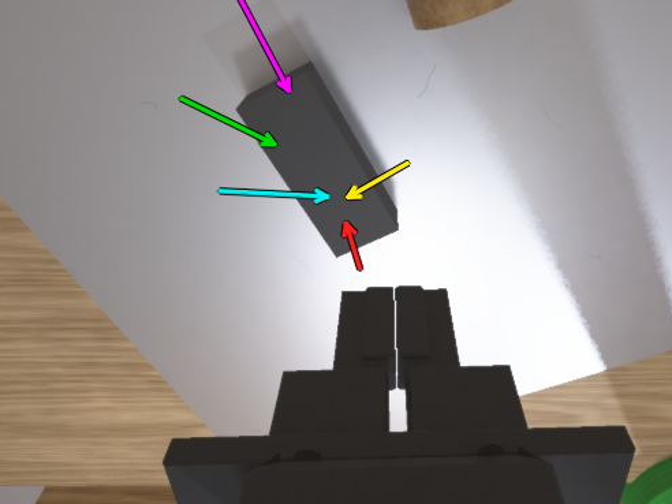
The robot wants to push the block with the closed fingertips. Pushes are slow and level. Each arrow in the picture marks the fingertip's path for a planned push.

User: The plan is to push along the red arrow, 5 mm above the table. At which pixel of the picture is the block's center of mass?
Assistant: [324, 164]

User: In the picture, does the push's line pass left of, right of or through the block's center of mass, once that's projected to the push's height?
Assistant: Through it

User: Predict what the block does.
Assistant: It slides along with almost no turn.
